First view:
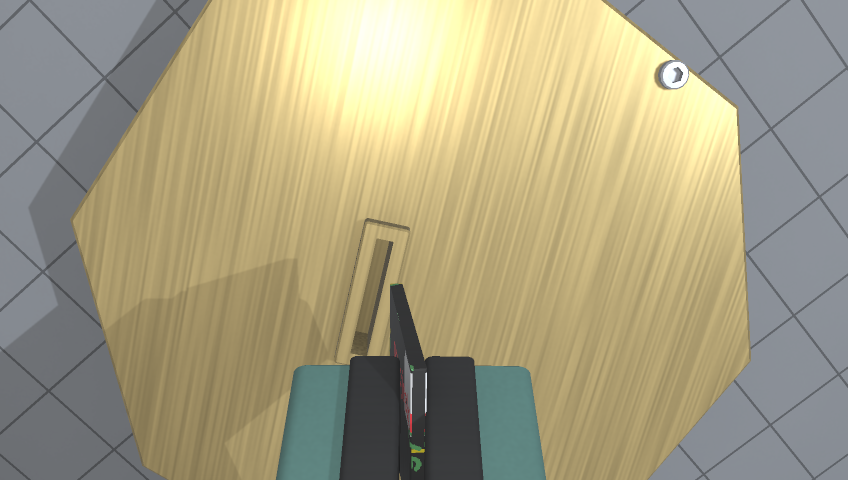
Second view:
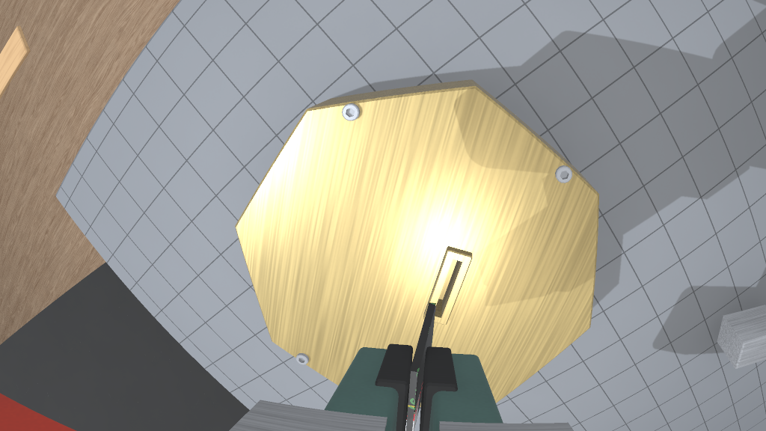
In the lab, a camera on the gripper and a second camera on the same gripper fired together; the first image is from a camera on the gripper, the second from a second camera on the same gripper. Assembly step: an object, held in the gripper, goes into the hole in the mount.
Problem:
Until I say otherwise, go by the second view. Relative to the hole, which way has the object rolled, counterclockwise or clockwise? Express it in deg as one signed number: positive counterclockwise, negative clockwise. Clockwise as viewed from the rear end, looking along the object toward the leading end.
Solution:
13
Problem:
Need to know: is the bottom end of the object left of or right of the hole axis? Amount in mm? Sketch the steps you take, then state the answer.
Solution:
Leading end at [429, 334], hole at [446, 289]
Gap along the axis ≈ 27.0 mm
Pushed straight in, it lands at [434, 289]
Its miss has a component of 12.1 px left
Scale that way ≈ 2.73 px/mm
Offset = 12.1 / 2.73 = 4.4 mm
So: 4.4 mm left
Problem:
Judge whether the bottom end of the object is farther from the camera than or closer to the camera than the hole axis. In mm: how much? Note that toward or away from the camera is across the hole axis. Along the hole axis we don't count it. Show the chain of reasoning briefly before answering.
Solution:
The second view: leading end at [429, 334], hole at [446, 289]
The first view: leading end at [395, 349], hole at [371, 298]
Let g be the gap along the axis, d the offset away from the second view's camera, and s the offset to the right in the second view
s ≈ -4.4 mm
In the second view it looks 14.4 mm out along the axis: 0.53 g + 0.85 d + 0.02 s = 14.4
In the first view it looks 8.5 mm out along the axis: 0.33 g - 0.94 d + 0.04 s = 8.5
Solving: g = 27.0 mm, d = 0.2 mm
So: 0.2 mm farther
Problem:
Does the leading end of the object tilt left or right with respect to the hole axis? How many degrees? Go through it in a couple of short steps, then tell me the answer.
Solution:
Leading end at [429, 334]
30 mm back along its center line: [412, 400]
If it were straight, that would be at [420, 404]
The difference has a component of 8.4 px left
At about 3.9 px/mm, that's 8.4 / 3.9 = 2.2 mm
Its rear end leans asin(2.2 / 30) = 4° that way, so its leading end points right
So: 4° right
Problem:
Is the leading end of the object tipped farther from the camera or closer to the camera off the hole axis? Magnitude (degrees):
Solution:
2° farther
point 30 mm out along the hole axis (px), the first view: [369, 358]
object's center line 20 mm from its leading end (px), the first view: [408, 407]
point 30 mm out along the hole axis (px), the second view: [443, 340]
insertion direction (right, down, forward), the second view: [0.16, -0.37, 0.91]
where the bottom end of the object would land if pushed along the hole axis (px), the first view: [393, 296]
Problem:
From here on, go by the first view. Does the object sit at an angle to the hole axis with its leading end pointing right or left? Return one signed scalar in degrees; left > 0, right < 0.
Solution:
4
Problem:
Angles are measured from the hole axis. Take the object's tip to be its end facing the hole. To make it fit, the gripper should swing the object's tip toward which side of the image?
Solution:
Right
